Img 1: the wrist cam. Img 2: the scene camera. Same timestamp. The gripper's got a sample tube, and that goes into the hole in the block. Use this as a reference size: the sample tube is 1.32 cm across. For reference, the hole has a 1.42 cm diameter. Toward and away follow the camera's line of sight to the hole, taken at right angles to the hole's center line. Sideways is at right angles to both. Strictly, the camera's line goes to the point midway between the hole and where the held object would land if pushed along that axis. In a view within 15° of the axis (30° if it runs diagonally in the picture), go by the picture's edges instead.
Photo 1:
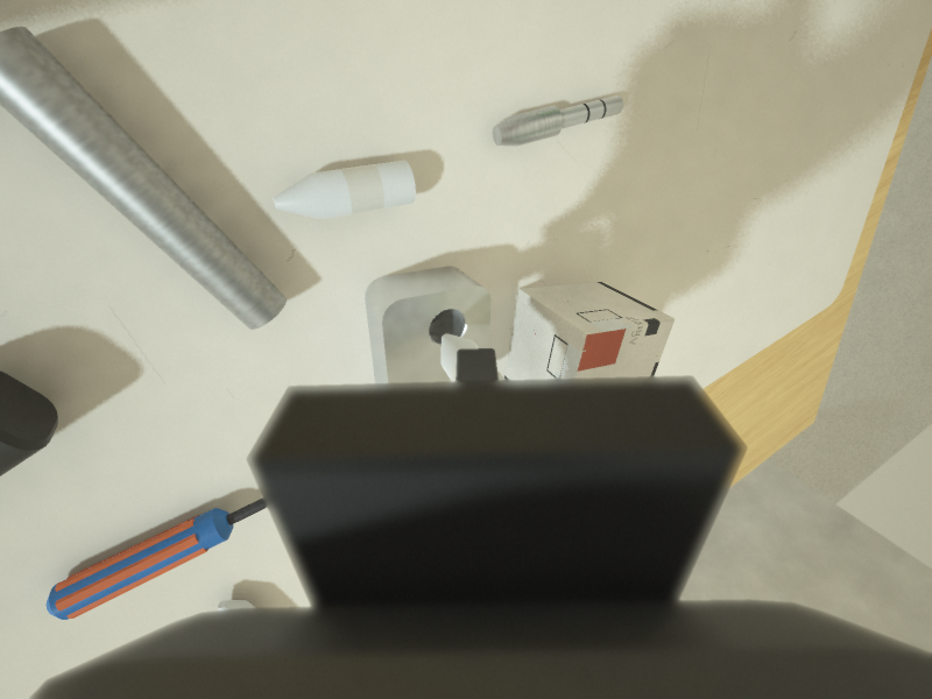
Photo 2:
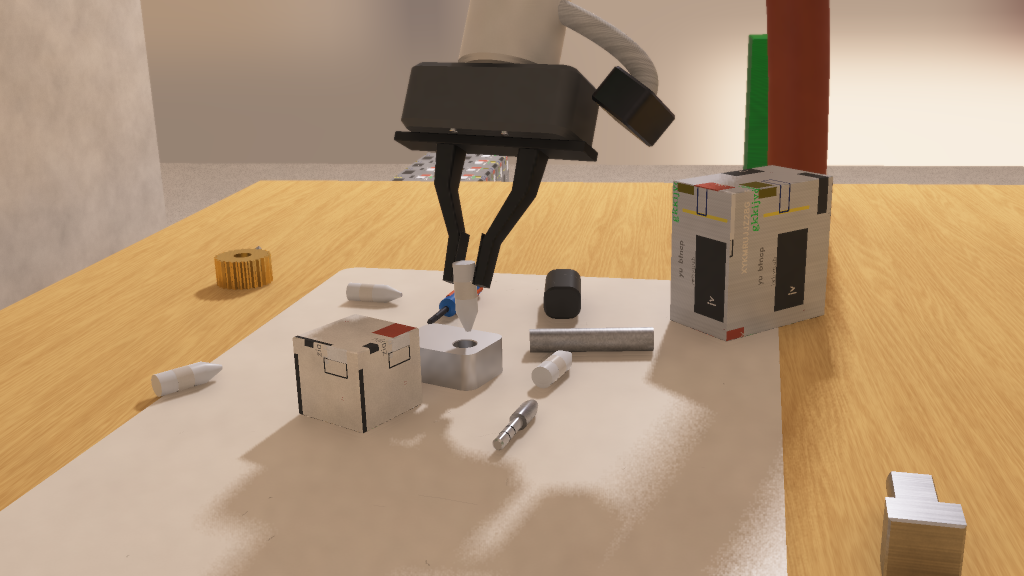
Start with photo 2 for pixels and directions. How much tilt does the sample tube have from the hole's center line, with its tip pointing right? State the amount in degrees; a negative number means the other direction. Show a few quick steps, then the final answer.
Tip at x=468, y=331
30 mm back along its center line: x=465, y=281
If it were straight, that would be at x=466, y=282
The difference has a component of 1.4 px left
At about 1.72 px/mm, that's 1.4 / 1.72 = 0.8 mm
Its back end leans asin(0.8 / 30) = 2° that way, so its tip points right
=> +2

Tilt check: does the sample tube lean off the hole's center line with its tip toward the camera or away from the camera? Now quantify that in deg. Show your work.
Tip at x=468, y=331
30 mm back along its center line: x=465, y=281
If it were straight, that would be at x=466, y=282
The difference has a component of 0.9 px away from the camera
At about 0.48 px/mm, that's 0.9 / 0.48 = 1.9 mm
Its back end leans asin(1.9 / 30) = 4° that way, so its tip points toward the camera
=> Toward, 4°

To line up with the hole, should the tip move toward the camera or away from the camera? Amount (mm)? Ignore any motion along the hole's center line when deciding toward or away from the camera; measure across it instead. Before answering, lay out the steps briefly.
Photo 2: tip at x=468, y=331, hole at x=464, y=343
Photo 1: tip at x=446, y=337, hole at x=448, y=328
Let g be the gap along the axis, d the offset away from photo 2's camera, and s the offset to the right in photo 2
s ≈ 2.4 mm
In photo 2 it looks 7.3 mm out along the axis: 0.94 g + 0.34 d = 7.3
In photo 1 it looks -2.9 mm across the axis (right is positive): -1.0 d + 0.07 s = -2.9
Solving: g = 6.7 mm, d = 3.1 mm
=> Toward, 3.1 mm
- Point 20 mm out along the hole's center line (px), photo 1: x=473, y=354
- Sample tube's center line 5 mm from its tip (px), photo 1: x=451, y=345
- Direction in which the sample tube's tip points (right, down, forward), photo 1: [-0.41, -0.53, 0.75]
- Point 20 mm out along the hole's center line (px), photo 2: x=463, y=311
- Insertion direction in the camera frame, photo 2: [0.02, 0.96, 0.29]
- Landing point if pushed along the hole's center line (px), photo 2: x=468, y=341
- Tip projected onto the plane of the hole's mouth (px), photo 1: x=438, y=329
